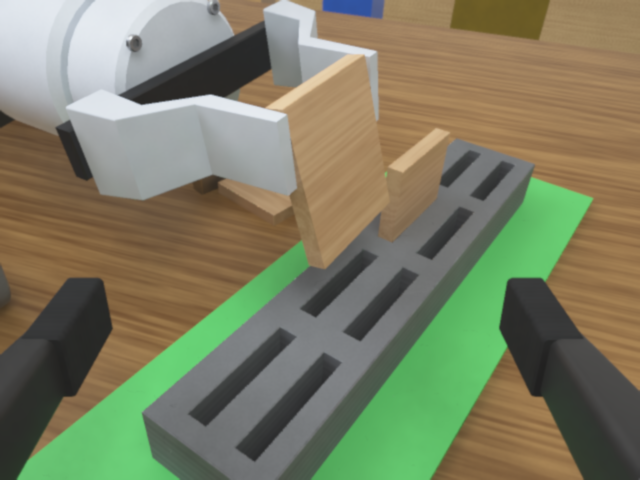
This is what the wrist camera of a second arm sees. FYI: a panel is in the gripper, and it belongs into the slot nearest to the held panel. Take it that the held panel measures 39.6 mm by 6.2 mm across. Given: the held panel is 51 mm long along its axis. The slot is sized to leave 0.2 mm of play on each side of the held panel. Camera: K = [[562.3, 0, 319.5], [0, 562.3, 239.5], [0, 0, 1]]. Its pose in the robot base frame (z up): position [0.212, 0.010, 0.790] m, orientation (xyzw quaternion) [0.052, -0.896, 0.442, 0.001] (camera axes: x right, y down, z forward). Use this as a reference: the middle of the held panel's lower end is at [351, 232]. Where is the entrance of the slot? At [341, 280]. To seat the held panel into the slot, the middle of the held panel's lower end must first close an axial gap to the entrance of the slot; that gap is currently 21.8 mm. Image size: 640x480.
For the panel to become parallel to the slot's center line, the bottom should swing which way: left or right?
left
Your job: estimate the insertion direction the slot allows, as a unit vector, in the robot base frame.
[0.00, 0.00, -1.00]
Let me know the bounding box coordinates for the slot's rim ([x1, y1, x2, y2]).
[299, 248, 378, 317]
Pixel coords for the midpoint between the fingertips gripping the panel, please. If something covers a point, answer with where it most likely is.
[334, 120]
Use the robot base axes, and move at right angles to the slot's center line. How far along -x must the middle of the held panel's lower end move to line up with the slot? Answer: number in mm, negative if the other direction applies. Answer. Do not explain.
-1.8
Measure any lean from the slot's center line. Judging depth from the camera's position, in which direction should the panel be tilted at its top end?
Toward the camera's position
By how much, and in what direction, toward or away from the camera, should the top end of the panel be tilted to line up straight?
3° toward the camera
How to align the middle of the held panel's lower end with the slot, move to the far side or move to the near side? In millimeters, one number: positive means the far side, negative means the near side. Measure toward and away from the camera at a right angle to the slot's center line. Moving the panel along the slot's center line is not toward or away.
+0.9
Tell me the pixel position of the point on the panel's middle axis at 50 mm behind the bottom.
[319, 83]
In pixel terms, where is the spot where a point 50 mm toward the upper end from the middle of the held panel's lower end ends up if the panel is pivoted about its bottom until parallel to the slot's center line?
[366, 84]
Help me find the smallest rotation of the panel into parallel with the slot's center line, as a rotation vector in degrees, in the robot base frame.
[-3, -15, 0]
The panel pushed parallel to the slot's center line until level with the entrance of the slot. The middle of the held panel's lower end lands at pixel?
[346, 282]
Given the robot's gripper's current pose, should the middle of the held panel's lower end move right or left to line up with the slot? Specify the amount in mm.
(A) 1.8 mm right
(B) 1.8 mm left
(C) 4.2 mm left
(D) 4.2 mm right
B
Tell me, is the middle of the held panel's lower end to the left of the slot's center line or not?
no
